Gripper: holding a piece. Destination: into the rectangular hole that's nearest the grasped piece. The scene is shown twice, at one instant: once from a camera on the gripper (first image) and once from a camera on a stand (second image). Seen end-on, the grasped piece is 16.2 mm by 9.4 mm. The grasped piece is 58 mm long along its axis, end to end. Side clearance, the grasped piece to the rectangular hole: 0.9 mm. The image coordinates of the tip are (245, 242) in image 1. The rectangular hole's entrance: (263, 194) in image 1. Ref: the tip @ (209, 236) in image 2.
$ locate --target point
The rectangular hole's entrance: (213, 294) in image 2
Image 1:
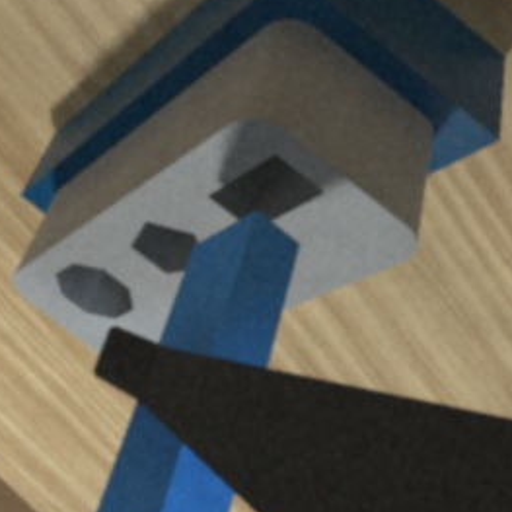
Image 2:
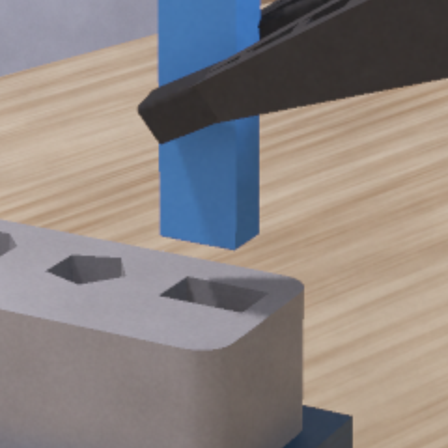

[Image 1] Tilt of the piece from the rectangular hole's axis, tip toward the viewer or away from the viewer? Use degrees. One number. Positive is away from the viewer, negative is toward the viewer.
0
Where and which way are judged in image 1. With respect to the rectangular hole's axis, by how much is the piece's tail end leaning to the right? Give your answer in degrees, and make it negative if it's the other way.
0
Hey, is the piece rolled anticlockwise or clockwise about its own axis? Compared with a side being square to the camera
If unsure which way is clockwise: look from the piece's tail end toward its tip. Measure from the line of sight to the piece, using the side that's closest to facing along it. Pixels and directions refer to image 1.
Clockwise
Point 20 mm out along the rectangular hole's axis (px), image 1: (238, 276)
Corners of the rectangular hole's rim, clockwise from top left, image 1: (207, 196), (275, 153), (325, 192), (252, 231)
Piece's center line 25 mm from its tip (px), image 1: (209, 357)
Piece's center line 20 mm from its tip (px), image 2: (209, 136)
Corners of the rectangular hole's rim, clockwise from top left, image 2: (157, 295), (186, 276), (269, 292), (241, 313)
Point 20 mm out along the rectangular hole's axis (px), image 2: (213, 195)
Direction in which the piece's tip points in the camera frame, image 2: [-0.01, 0.93, 0.38]
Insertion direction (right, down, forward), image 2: [-0.01, 0.92, 0.38]
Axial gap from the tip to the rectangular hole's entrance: 11.6 mm
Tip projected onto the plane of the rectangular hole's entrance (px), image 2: (209, 293)
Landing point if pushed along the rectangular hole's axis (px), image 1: (260, 196)
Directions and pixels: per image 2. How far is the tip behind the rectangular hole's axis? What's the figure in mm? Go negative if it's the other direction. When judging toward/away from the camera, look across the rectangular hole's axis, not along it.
+0.4
